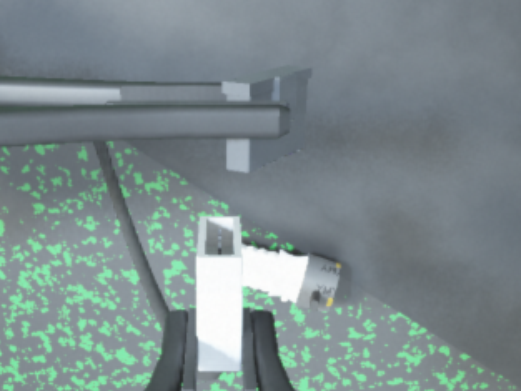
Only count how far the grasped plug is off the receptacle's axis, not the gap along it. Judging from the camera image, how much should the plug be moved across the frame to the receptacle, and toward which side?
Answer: 9 mm toward the left

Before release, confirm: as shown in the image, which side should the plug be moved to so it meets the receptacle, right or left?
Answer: Left

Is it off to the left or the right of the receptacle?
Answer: right

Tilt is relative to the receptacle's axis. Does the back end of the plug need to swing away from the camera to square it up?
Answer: Yes

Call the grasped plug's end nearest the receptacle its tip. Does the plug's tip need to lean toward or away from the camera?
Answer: It needs to lean toward the camera.

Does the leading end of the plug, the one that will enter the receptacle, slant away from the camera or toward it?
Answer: away
